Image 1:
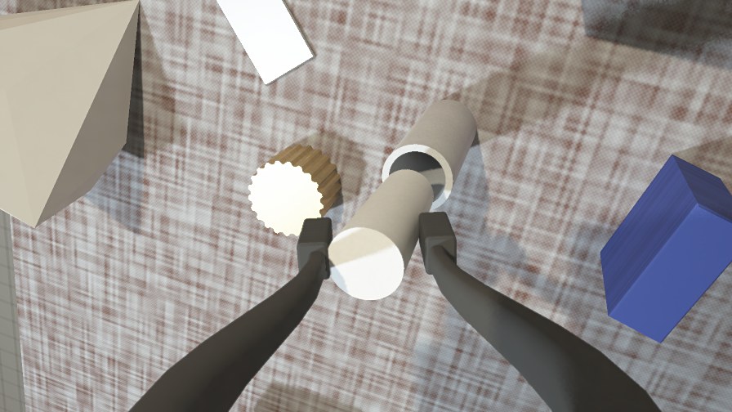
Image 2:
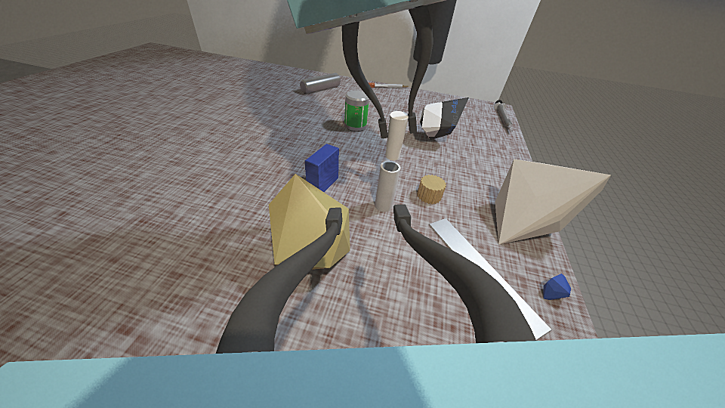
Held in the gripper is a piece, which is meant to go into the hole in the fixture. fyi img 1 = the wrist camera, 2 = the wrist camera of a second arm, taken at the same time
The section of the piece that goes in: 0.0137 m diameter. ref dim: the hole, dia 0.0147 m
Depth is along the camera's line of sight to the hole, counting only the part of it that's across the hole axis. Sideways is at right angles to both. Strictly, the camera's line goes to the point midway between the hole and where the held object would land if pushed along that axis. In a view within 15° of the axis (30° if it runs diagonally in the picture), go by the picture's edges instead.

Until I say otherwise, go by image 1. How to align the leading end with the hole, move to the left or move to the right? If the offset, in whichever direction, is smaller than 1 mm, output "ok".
ok
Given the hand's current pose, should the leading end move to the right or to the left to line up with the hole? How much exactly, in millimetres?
0.0 mm
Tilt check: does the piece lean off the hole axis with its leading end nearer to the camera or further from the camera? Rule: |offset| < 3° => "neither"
neither
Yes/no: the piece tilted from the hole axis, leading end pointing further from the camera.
Yes
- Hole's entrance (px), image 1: (416, 179)
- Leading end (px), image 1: (407, 194)
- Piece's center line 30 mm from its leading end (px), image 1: (375, 246)
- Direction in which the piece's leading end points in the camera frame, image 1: [0.27, -0.35, 0.90]
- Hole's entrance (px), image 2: (390, 166)
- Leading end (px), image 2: (392, 156)
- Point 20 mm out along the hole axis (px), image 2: (394, 147)
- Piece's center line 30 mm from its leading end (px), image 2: (397, 125)
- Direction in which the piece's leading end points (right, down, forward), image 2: [-0.06, 0.71, 0.71]
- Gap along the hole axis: 11.2 mm
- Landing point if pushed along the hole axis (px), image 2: (390, 166)
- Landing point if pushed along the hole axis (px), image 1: (416, 178)
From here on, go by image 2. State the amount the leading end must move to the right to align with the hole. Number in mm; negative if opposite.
0.0
